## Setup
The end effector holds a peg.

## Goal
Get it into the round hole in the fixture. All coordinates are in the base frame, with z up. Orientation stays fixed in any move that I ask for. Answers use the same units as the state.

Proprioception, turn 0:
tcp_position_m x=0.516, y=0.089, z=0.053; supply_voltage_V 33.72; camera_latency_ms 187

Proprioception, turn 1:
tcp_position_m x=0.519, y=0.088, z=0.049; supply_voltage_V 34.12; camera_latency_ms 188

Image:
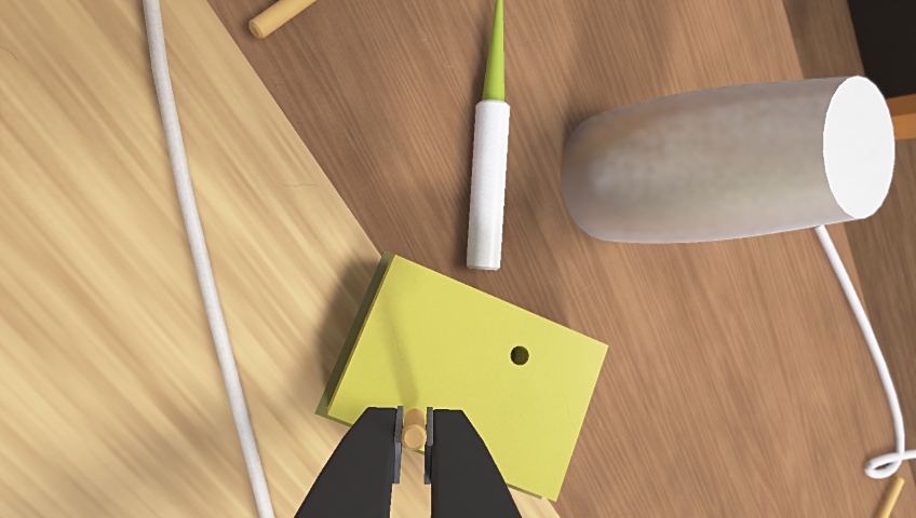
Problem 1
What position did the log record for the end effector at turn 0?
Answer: x=0.516, y=0.089, z=0.053
